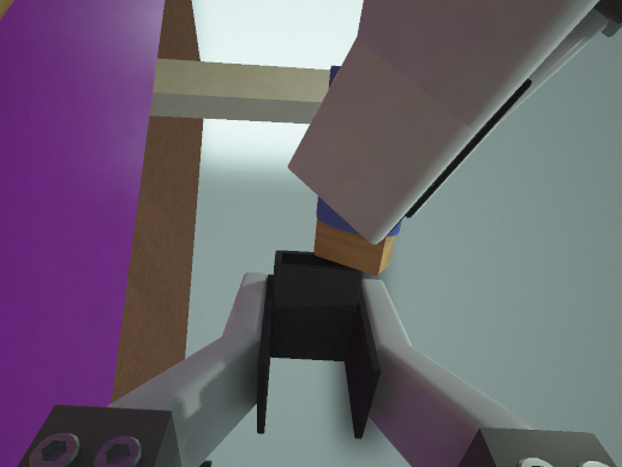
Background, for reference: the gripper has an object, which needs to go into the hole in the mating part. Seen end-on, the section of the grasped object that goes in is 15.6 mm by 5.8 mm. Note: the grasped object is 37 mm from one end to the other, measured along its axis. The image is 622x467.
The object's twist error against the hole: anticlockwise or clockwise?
The twist error is clockwise.

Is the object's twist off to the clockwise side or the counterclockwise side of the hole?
clockwise

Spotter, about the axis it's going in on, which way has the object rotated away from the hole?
Clockwise

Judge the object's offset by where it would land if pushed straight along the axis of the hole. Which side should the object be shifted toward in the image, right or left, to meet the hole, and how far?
Left, 7.1 mm

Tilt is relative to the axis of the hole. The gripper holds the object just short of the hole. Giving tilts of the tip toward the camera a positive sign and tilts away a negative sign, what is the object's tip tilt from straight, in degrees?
-3°

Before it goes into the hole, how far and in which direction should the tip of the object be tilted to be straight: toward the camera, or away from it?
3° toward the camera

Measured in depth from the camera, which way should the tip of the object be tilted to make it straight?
Toward the camera
